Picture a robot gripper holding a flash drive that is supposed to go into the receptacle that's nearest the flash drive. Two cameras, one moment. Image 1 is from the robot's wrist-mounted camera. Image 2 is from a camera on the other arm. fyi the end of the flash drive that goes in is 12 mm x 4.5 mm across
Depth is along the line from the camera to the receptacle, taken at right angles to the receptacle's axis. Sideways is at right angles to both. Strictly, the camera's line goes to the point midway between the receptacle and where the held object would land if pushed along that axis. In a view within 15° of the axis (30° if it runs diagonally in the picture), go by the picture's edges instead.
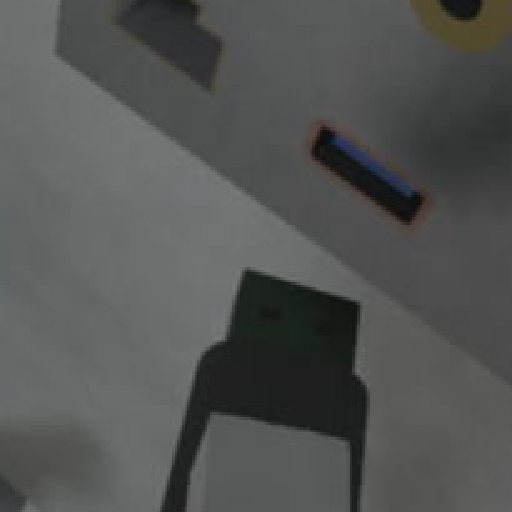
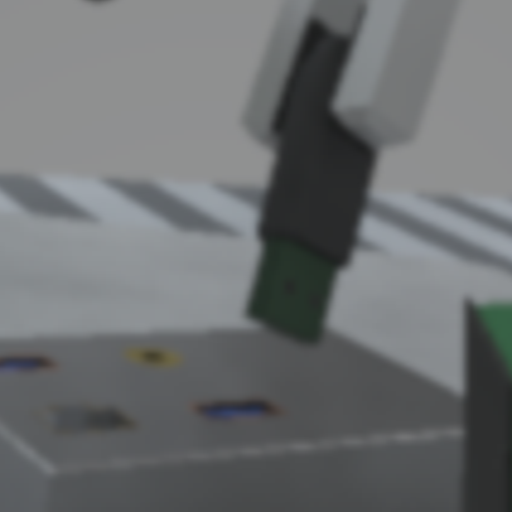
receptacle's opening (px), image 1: (366, 176)
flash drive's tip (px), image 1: (297, 300)
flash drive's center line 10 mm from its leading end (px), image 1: (285, 369)
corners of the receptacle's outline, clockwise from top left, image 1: (322, 123), (426, 198), (408, 226), (309, 154)
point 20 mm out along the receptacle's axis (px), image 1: (256, 306)
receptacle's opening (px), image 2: (237, 409)
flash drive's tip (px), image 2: (281, 331)
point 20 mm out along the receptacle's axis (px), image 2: (257, 278)
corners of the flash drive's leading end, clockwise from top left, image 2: (241, 317), (263, 317), (321, 345), (299, 344)
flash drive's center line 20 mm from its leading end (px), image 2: (315, 200)
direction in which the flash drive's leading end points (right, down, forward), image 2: [-0.25, 0.96, -0.14]
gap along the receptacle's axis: 13.6 mm
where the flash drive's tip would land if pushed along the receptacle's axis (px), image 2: (268, 420)
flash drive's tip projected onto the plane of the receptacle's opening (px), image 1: (366, 215)

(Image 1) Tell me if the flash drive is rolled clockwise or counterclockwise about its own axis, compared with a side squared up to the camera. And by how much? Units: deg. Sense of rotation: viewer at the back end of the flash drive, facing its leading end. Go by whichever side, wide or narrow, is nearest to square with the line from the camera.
9° clockwise

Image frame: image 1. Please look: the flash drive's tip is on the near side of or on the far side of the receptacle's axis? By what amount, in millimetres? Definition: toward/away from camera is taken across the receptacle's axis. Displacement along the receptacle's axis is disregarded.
4.9 mm to the far side

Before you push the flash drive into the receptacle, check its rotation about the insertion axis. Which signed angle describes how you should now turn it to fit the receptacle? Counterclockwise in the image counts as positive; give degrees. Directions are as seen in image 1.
-5°

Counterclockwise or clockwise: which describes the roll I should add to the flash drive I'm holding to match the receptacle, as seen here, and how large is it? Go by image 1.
Clockwise, 5°.

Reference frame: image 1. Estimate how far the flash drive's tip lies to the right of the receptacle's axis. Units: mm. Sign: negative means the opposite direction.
+2.6

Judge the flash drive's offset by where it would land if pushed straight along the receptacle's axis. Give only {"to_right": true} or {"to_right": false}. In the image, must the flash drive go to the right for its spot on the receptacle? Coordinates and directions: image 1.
{"to_right": false}

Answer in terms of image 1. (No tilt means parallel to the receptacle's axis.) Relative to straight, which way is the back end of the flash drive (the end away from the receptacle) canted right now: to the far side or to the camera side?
Camera side

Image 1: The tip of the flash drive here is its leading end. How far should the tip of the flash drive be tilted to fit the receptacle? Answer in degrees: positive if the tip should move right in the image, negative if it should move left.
+18°

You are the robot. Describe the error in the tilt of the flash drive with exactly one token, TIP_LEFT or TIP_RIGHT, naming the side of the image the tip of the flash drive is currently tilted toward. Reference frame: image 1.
TIP_LEFT

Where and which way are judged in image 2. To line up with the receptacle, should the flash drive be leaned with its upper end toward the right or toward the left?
Its upper end should be leaned toward the left.

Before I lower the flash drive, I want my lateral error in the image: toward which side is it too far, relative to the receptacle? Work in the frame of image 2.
The right.

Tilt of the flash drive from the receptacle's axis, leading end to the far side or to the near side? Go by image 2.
near side

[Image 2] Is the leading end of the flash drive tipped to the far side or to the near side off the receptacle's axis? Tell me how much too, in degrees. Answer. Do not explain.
28° to the near side
